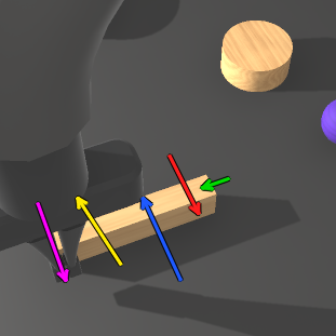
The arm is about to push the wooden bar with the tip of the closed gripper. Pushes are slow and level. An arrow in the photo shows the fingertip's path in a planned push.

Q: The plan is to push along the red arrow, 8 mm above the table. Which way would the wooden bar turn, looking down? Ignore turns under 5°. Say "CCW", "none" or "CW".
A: CW
